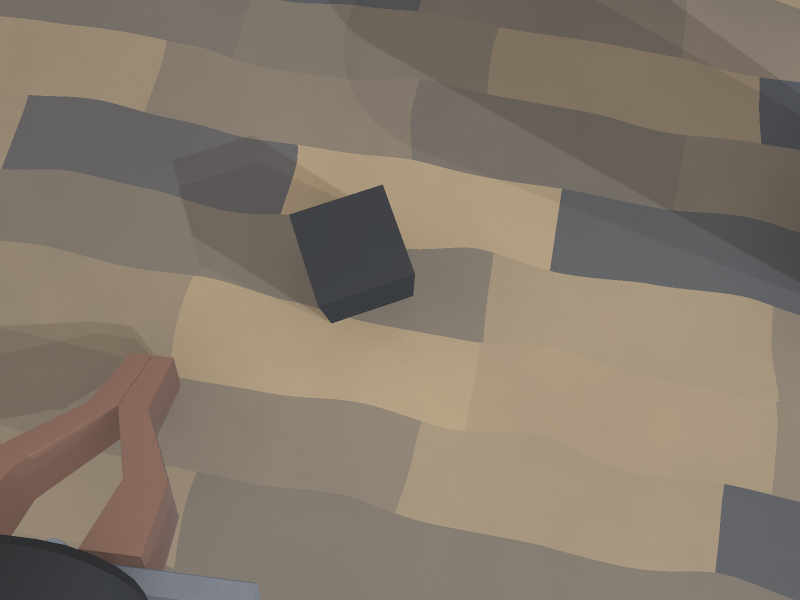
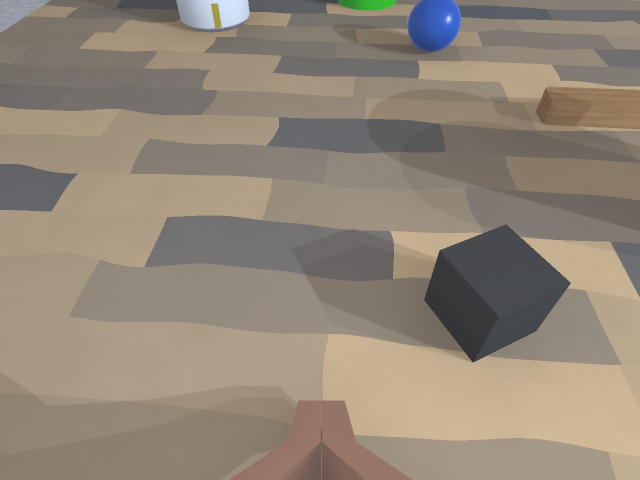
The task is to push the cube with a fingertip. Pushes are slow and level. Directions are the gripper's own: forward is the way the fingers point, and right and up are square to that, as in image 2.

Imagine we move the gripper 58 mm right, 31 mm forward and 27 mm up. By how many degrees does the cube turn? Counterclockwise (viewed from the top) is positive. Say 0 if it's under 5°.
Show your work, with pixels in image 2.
The push goes from [321, 420] to [464, 315].
In image 2, it goes mostly right.
The center of mass is at [489, 292]. Projected to the push's height, it's at [483, 304].
The push's line passes through the center of mass.
Pushing right, through the center of mass, slides it with almost no turn.
Answer: 0

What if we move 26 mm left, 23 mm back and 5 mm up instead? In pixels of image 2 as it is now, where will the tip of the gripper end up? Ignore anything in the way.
[226, 446]
